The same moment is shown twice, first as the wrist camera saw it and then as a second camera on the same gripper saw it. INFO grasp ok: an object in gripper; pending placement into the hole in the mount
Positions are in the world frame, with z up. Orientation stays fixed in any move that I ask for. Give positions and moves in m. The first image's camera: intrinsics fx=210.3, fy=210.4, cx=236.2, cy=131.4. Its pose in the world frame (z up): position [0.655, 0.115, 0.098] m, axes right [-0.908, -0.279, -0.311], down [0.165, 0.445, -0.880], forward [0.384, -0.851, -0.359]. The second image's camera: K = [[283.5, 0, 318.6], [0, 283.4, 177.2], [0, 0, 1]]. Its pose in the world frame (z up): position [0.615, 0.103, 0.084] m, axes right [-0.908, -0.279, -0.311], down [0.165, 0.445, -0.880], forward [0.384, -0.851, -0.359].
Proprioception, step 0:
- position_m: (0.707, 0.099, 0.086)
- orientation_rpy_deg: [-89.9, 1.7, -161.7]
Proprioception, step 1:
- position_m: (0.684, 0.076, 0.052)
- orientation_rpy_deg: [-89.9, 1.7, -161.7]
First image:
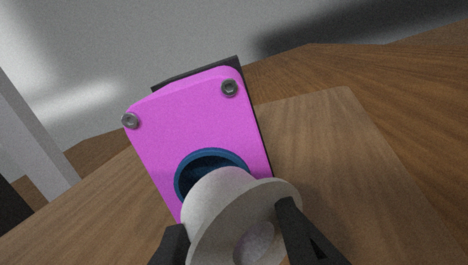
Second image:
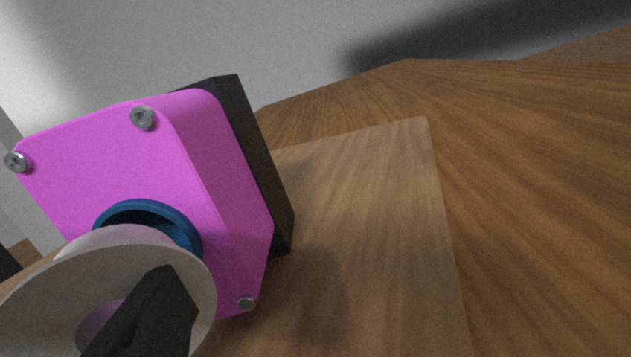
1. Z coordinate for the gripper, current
0.052

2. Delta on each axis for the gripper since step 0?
(-0.023, -0.023, -0.034)

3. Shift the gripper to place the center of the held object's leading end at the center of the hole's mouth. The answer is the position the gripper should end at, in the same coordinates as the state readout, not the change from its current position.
(0.695, 0.062, 0.048)
